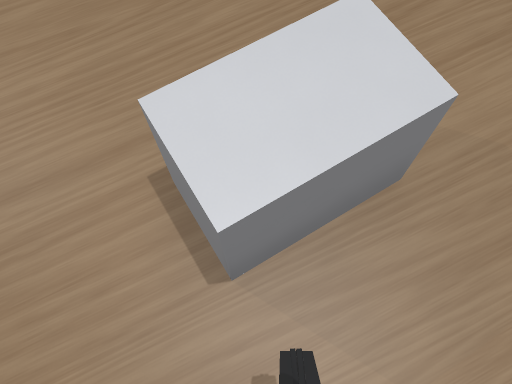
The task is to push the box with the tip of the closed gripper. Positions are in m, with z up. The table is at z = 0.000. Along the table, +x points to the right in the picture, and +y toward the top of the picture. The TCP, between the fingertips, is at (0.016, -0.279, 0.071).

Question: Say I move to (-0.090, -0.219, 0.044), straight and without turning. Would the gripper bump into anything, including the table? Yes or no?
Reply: No
